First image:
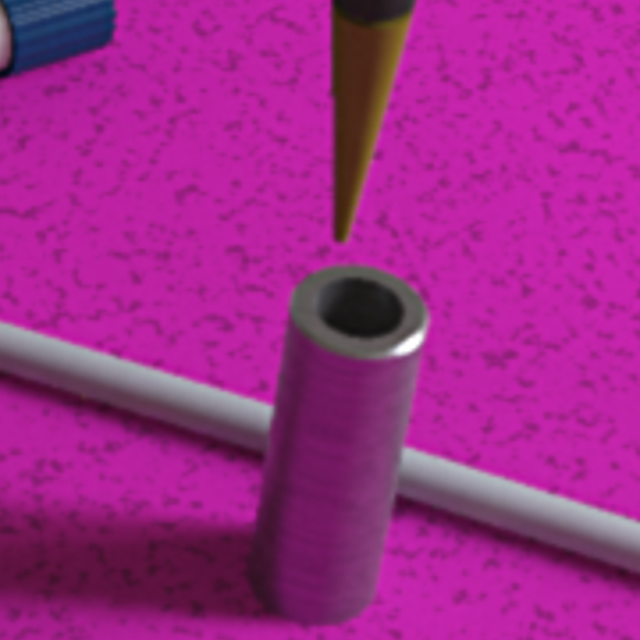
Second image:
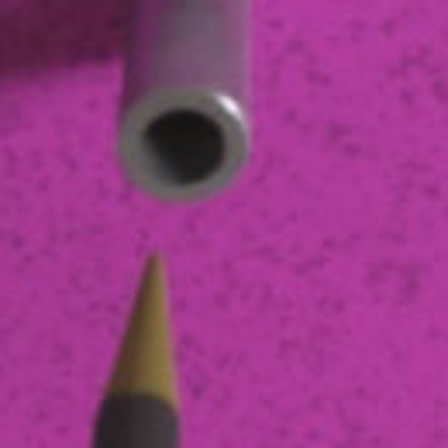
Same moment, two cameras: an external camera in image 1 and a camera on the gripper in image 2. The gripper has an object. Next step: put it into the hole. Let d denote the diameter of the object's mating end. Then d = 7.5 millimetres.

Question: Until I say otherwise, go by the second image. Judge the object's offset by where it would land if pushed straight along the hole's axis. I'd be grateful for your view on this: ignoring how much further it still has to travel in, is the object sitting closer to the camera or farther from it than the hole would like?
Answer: farther

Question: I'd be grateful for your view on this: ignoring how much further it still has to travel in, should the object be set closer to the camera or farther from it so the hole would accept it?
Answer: closer
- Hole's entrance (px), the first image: (359, 307)
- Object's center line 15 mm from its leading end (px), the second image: (145, 343)
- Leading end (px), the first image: (340, 238)
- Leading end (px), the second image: (154, 258)

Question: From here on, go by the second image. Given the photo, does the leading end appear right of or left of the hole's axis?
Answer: Left
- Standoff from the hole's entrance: 12.6 mm
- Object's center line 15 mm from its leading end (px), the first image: (357, 113)
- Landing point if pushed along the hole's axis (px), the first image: (323, 338)
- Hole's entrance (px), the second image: (182, 147)
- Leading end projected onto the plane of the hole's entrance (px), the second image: (158, 194)
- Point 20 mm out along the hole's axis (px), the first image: (387, 149)
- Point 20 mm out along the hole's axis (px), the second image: (177, 250)

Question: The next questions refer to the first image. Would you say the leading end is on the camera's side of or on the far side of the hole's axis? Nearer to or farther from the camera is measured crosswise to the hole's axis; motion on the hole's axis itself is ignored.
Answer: Camera's side

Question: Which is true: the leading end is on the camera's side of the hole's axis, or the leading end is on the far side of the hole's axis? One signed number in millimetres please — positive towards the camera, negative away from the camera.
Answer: 5.2

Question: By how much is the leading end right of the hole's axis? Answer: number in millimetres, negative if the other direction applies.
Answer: -2.9

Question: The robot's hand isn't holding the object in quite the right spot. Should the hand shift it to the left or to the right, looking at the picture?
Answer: It should shift it to the right.
